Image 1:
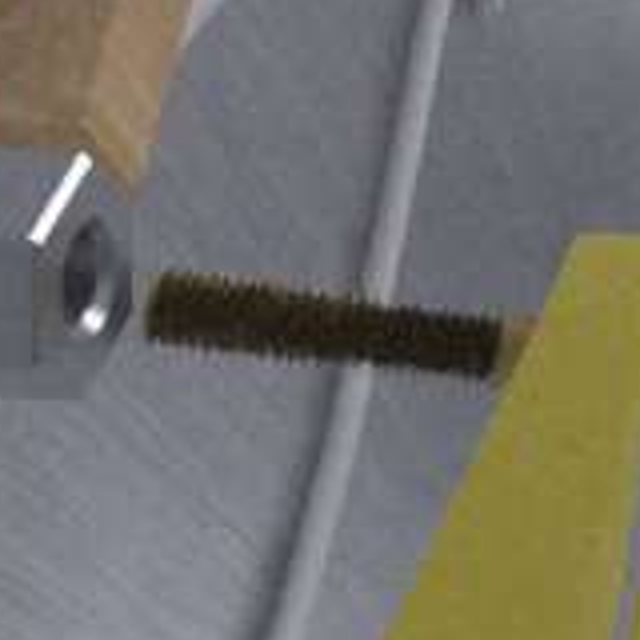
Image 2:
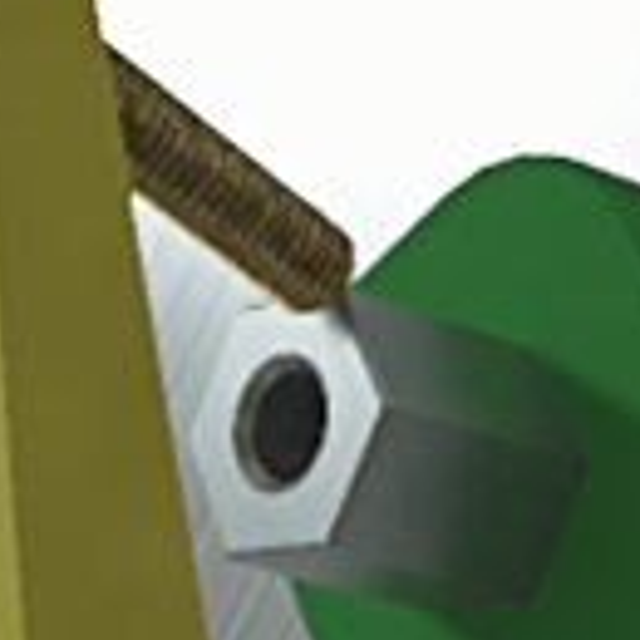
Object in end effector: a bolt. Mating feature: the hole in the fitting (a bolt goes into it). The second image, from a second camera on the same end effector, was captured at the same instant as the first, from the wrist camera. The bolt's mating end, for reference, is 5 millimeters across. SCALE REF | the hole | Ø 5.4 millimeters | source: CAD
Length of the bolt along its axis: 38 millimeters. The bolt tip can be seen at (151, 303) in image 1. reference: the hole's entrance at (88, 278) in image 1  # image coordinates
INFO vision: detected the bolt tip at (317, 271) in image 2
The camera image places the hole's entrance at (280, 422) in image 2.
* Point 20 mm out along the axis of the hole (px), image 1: (441, 294)
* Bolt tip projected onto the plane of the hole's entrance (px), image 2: (329, 275)
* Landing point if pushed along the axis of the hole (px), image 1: (138, 302)
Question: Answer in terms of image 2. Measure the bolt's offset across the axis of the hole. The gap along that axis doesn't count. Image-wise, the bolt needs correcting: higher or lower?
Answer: Lower
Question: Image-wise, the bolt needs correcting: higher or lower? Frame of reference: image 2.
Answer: Lower
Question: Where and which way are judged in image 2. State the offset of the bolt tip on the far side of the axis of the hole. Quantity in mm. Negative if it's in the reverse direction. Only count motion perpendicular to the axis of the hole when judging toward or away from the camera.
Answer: -0.7
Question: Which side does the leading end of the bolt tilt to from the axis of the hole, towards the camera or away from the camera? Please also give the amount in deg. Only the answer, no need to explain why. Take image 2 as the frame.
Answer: 4° away
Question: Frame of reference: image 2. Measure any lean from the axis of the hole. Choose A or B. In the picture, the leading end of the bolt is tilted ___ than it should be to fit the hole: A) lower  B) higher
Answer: A
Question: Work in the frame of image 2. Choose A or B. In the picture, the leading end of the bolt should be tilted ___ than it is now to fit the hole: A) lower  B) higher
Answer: B
